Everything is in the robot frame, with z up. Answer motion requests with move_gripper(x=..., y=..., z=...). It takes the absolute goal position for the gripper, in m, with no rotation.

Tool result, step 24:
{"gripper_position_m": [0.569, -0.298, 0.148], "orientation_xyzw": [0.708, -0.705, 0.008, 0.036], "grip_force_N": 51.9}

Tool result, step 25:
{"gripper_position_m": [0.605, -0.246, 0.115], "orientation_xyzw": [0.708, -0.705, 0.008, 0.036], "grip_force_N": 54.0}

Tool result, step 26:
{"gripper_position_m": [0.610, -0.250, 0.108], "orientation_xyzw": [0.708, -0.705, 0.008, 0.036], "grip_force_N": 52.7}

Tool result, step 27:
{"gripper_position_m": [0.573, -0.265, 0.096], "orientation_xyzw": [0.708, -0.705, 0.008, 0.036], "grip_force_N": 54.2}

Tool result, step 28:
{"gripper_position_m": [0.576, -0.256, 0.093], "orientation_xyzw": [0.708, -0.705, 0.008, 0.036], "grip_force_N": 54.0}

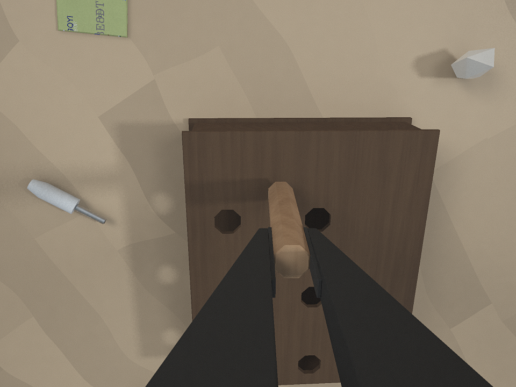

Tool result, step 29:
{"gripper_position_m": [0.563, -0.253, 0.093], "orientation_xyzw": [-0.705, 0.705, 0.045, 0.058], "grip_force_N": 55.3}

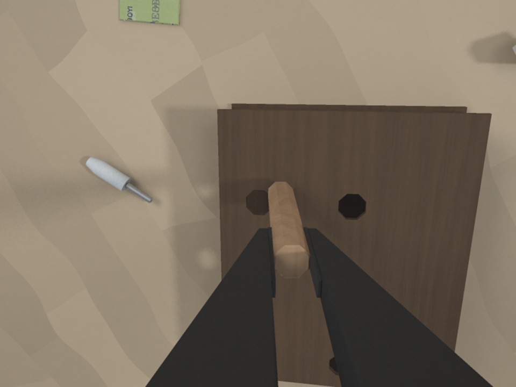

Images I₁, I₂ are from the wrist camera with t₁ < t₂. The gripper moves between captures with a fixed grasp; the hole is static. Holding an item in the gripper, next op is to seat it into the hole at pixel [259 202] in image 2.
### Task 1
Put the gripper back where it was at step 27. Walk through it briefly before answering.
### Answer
Now at [0.563, -0.253, 0.093]
Move by [0.010, -0.012, 0.003]
x: 0.563 + 0.010 = 0.573
y: -0.253 - 0.012 = -0.265
z: 0.093 + 0.003 = 0.096
Answer: move_gripper(x=0.573, y=-0.265, z=0.096)
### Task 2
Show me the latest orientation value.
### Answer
[-0.705, 0.705, 0.045, 0.058]
